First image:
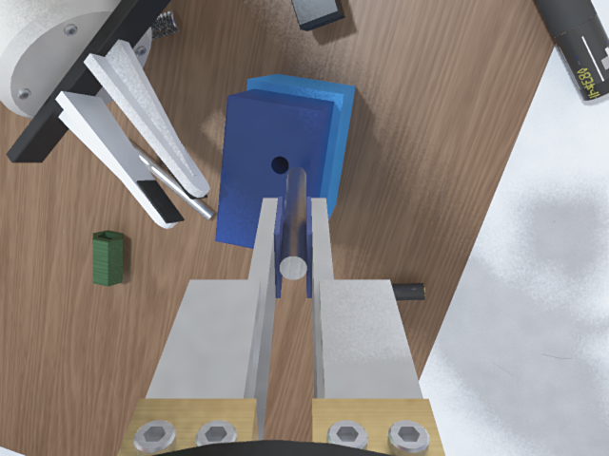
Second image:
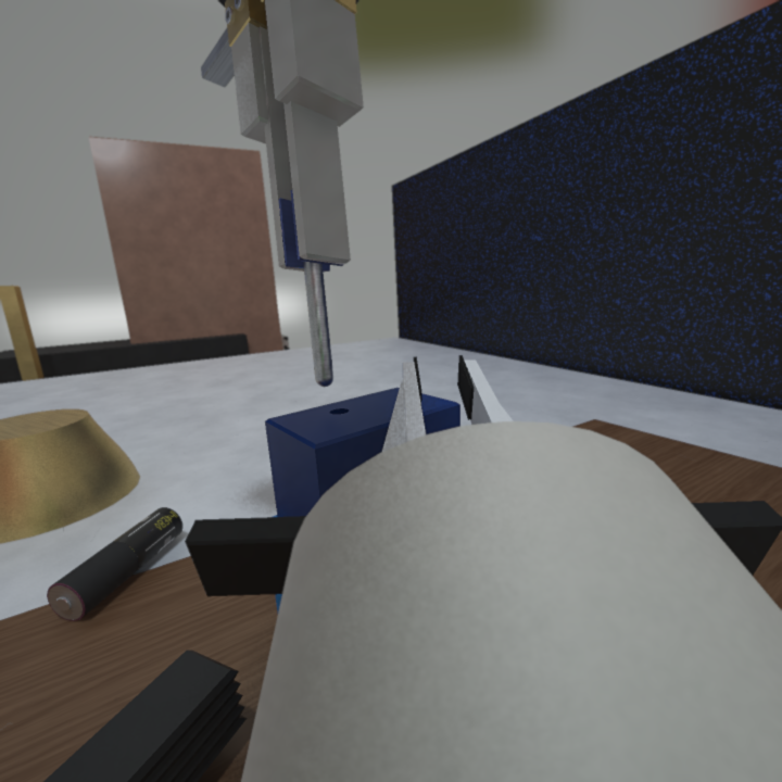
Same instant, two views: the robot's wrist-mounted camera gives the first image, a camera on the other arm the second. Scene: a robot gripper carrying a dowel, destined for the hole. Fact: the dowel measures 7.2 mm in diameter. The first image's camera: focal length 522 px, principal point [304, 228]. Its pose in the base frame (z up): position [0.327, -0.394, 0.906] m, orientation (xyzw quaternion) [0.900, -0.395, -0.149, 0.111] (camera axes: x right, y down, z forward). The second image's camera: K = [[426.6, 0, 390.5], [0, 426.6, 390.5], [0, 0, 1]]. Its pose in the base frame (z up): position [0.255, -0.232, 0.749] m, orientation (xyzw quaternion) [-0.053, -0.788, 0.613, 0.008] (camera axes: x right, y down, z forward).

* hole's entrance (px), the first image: [280, 165]
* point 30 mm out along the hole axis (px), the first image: [261, 182]
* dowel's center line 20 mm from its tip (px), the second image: [320, 335]
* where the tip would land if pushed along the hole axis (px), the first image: [300, 168]

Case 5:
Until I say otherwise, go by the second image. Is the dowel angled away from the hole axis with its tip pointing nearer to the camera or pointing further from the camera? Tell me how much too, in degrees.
12 degrees nearer

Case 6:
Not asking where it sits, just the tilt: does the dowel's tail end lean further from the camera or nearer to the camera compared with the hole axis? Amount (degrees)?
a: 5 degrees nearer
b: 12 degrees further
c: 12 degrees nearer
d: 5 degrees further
b

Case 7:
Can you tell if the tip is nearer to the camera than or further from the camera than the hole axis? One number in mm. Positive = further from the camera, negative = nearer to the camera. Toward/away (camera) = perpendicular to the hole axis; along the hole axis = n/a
7.4

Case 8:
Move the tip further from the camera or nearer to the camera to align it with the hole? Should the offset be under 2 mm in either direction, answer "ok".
nearer
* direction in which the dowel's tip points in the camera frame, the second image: [0.10, 0.99, 0.04]
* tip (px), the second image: [325, 386]

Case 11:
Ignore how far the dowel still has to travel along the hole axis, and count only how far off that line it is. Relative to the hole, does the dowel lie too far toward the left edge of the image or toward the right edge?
It lies too far toward the left edge.

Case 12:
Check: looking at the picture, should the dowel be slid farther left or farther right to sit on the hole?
Farther right
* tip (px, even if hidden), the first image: [296, 172]
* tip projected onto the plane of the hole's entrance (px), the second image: [327, 407]
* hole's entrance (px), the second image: [339, 411]
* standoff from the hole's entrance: 8.2 mm
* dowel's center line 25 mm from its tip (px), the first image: [295, 197]

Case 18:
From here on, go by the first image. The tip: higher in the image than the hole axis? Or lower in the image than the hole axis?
lower

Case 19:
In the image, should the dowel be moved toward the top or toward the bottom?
Top
